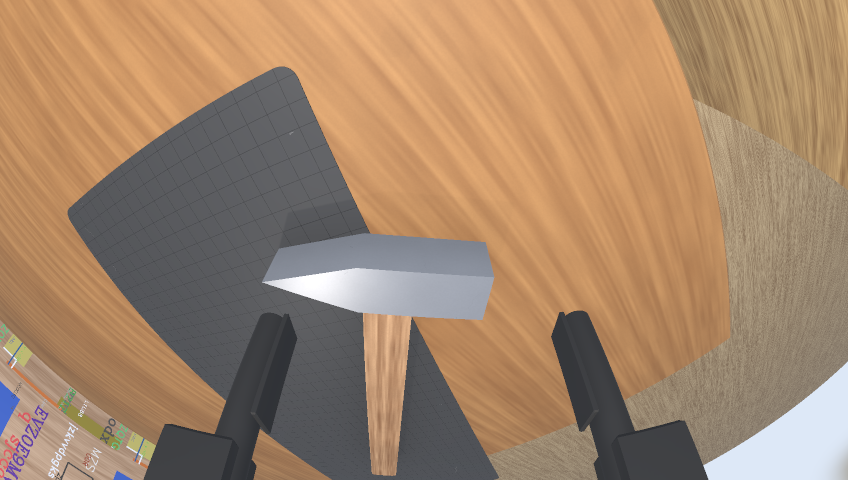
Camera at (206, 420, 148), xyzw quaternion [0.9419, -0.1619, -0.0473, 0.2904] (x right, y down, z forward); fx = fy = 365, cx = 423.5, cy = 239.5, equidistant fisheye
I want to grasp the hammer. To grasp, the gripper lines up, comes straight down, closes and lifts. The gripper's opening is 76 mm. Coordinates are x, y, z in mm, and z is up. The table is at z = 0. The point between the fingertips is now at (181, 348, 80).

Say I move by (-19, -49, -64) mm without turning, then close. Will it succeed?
Yes.

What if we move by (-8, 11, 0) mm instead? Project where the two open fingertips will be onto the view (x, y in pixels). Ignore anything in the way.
(251, 305) and (522, 307)

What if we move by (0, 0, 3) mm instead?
(290, 333) and (557, 332)

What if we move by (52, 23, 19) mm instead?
(444, 260) and (755, 252)

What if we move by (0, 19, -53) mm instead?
(306, 188) and (507, 185)

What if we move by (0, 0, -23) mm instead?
(310, 276) and (536, 274)

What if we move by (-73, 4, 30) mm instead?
(116, 407) and (309, 449)

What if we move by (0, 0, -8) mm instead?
(299, 306) and (547, 305)

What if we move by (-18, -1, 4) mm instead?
(246, 348) and (497, 354)
